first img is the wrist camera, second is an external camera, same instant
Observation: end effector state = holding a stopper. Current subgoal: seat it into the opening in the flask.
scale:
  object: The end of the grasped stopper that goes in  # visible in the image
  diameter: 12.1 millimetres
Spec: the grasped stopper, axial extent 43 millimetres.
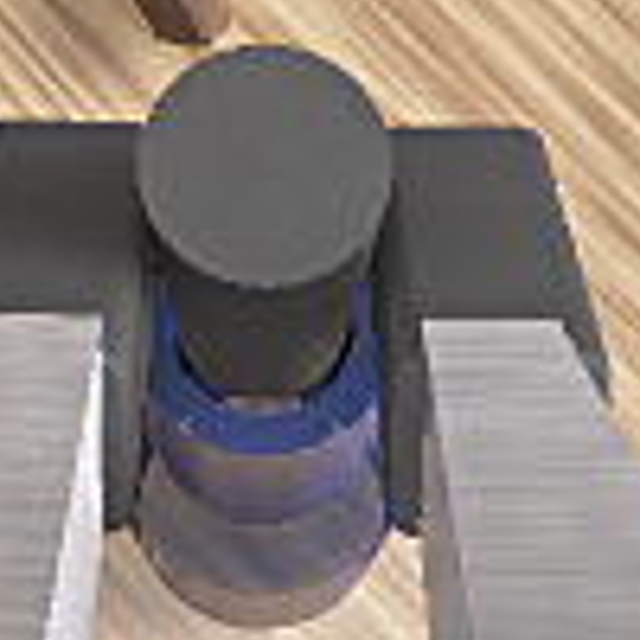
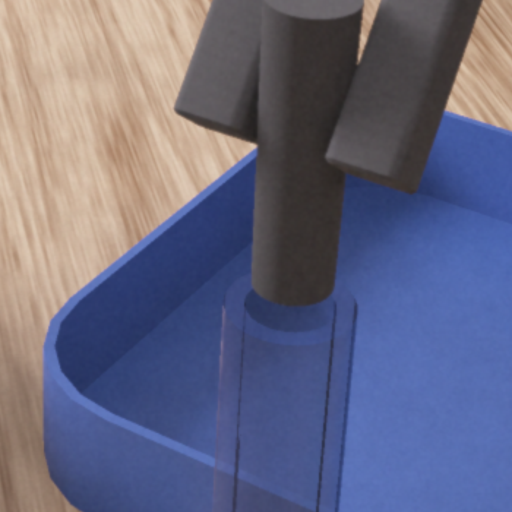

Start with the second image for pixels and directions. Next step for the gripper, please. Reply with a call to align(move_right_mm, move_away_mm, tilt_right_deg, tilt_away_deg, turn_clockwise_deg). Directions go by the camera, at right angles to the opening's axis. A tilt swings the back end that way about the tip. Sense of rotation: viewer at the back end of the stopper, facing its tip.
align(-0.1, -0.1, 0, 0, 0)

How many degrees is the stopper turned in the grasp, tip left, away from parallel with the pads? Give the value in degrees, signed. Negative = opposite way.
0
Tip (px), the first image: (261, 318)
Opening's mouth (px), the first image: (261, 326)
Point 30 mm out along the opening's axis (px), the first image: (262, 232)
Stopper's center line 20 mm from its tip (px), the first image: (263, 258)
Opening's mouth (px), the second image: (290, 305)
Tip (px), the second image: (292, 282)
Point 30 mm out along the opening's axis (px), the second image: (304, 115)
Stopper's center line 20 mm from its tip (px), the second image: (301, 156)
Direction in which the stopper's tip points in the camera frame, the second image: [-0.04, 0.88, 0.47]
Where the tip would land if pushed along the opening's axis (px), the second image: (291, 304)
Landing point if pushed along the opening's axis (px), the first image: (261, 328)
